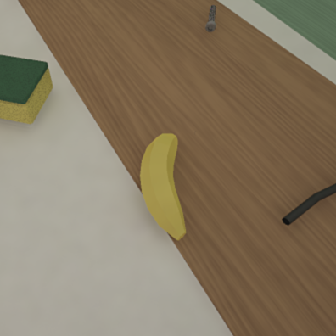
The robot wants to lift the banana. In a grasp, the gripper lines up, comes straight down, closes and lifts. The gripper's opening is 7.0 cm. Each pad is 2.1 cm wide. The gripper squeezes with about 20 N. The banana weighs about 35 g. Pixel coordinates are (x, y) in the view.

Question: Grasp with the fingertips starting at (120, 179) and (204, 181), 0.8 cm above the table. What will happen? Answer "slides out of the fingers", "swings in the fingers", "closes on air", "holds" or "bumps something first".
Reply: holds
